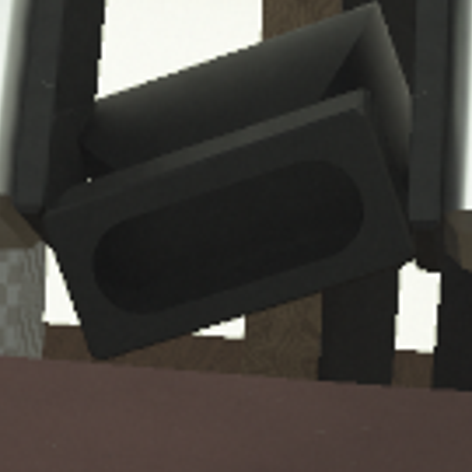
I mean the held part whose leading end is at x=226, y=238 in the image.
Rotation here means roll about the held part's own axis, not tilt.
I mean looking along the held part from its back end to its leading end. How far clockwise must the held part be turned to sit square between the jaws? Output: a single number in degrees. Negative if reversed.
-20
